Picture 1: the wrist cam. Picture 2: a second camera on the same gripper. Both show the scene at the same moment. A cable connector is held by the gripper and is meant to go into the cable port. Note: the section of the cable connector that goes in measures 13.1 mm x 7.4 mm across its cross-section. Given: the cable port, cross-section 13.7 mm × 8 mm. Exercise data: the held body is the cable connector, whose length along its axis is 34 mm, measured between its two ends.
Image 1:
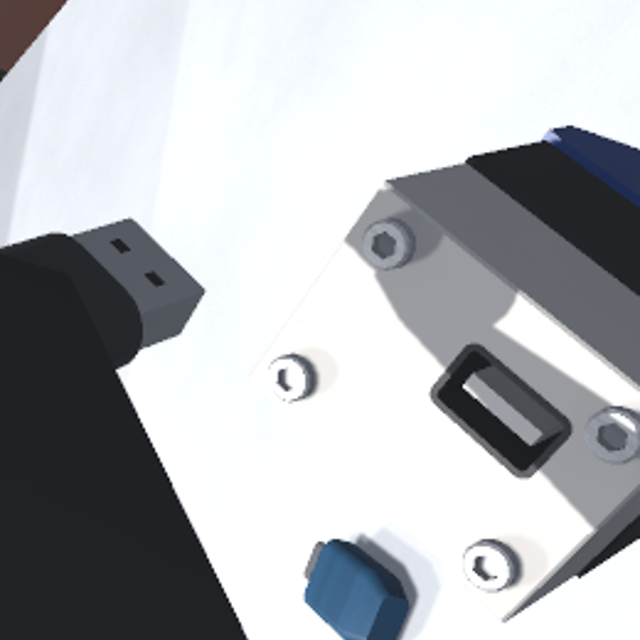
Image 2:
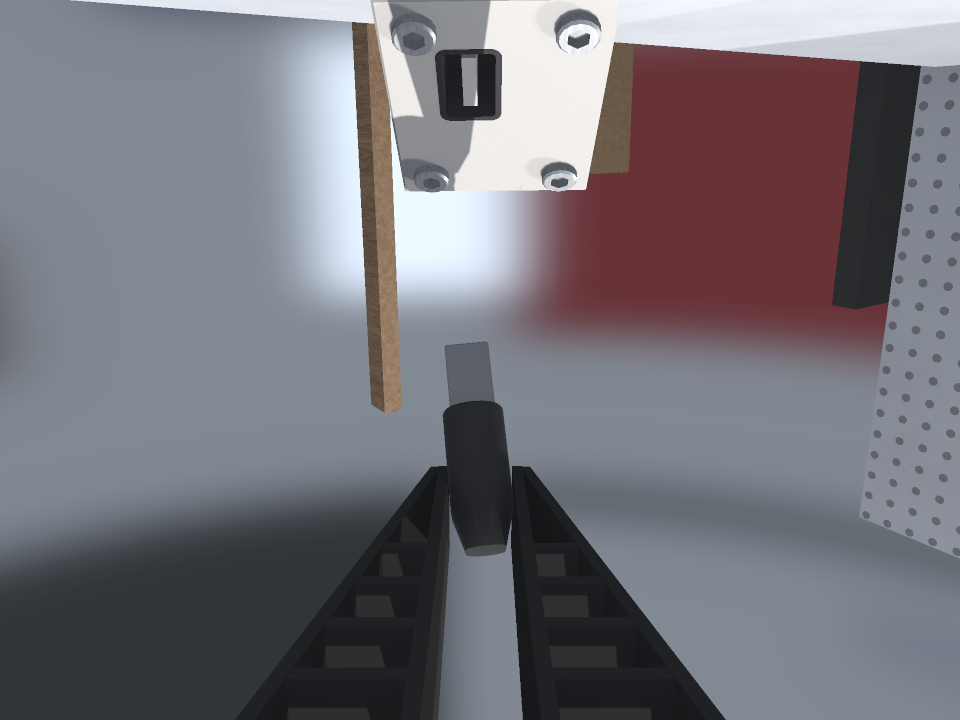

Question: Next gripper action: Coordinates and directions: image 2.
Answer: Tilt the cable connector's tail end 5.6° to the left, pivoting on its leading end. Shift the cable connector 32 mm nearer to the camera. Then guide it straight in.
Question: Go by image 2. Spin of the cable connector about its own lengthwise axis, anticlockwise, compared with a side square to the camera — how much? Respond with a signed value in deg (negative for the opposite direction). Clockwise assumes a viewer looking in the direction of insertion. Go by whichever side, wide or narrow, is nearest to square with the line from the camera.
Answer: -1.2
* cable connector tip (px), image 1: (155, 275)
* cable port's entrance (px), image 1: (498, 410)
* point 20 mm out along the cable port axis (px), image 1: (412, 450)
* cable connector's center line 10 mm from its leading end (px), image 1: (95, 296)
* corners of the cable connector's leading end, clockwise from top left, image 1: (131, 215), (207, 289), (180, 336), (106, 262)
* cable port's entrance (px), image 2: (469, 86)
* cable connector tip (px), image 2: (466, 357)
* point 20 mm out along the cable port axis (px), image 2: (468, 195)
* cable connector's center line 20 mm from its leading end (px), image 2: (477, 467)
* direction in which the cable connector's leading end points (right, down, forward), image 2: [-0.10, -0.92, 0.38]
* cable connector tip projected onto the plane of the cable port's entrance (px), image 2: (467, 203)
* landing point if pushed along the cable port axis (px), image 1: (311, 236)
